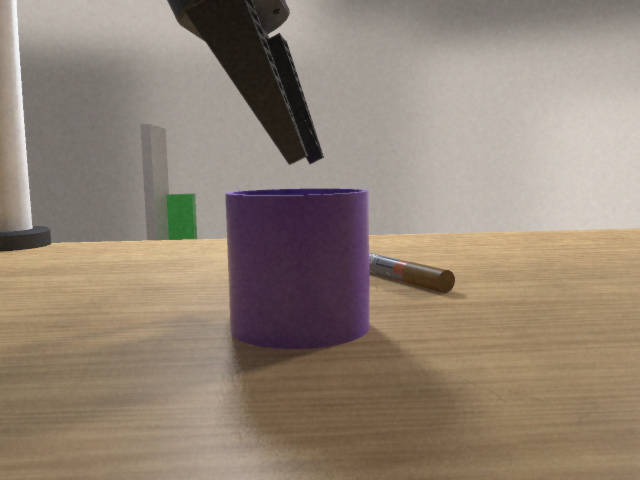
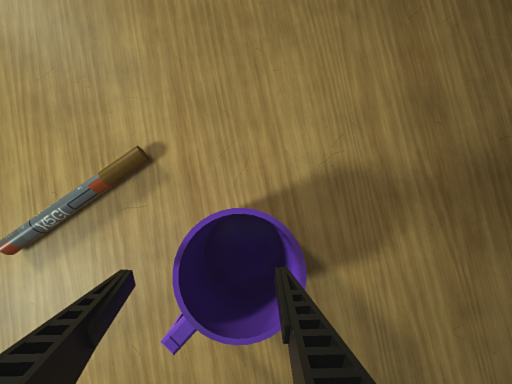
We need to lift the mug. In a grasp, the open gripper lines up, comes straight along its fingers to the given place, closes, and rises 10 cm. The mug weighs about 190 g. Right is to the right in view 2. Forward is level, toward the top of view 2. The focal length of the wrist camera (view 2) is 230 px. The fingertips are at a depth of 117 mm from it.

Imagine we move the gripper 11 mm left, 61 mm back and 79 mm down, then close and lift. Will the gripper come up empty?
Yes.
